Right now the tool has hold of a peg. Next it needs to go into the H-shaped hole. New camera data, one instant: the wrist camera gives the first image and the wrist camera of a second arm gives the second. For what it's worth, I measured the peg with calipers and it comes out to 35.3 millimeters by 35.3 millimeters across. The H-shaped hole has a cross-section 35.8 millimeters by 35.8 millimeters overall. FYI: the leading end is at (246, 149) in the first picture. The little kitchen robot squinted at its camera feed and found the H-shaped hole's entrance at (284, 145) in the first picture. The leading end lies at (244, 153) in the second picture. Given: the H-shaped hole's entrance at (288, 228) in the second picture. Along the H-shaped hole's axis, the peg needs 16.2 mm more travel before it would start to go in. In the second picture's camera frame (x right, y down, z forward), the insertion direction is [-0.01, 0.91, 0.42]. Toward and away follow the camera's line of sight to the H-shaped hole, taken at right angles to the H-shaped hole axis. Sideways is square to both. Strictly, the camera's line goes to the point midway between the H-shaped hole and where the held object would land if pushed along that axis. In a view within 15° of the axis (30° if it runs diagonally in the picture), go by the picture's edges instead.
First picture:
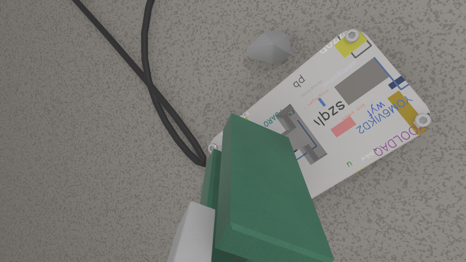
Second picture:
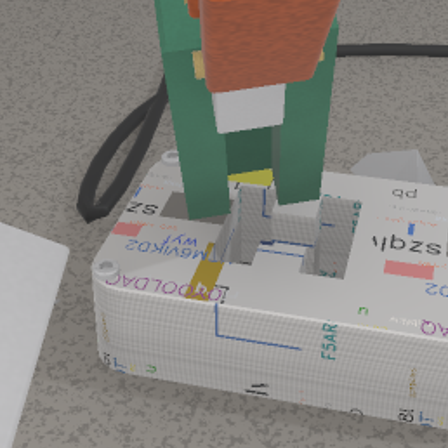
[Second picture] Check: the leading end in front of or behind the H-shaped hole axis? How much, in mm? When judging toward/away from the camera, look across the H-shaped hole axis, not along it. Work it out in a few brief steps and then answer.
The second picture: leading end at (244, 153), H-shaped hole at (288, 228)
The first picture: leading end at (246, 149), H-shaped hole at (284, 145)
Let g be the gap along the axis, d the offset away from the second picture's camera, and s the offset to the right in the second picture
s ≈ -12.3 mm
In the second picture it looks 20.4 mm out along the axis: 0.81 g + 0.58 d + 0.02 s = 20.4
In the first picture it looks -6.9 mm across the axis (down is positive): -0.92 d - 0.39 s = -6.9
Solving: g = 16.4 mm, d = 12.7 mm
Answer: behind, 12.7 mm
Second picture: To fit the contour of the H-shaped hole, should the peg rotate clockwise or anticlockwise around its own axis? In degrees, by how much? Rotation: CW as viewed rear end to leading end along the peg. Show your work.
Across its leading end, its midline runs from (185, 162) to (302, 144)
Matched to the H-shaped hole, that would run from (187, 141) to (302, 165)
So it's rolled about 23° anticlockwise
Answer: clockwise, 23°
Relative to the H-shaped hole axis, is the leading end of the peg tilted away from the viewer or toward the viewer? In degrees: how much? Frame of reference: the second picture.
away, 32°
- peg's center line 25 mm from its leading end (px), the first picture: (248, 174)
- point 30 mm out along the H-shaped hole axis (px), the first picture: (267, 153)
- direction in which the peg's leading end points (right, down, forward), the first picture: [0.00, -0.43, 0.90]
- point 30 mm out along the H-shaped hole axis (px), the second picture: (290, 133)
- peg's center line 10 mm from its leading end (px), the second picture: (243, 136)
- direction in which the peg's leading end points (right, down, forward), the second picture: [0.00, 0.54, 0.84]
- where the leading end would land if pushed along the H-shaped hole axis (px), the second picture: (244, 202)
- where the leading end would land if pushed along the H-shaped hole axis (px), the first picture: (256, 146)
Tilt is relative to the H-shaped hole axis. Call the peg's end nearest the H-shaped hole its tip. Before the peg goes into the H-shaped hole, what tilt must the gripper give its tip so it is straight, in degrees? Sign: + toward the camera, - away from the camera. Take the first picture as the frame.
+15°
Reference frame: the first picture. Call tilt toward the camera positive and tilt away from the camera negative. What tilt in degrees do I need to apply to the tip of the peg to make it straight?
+15°
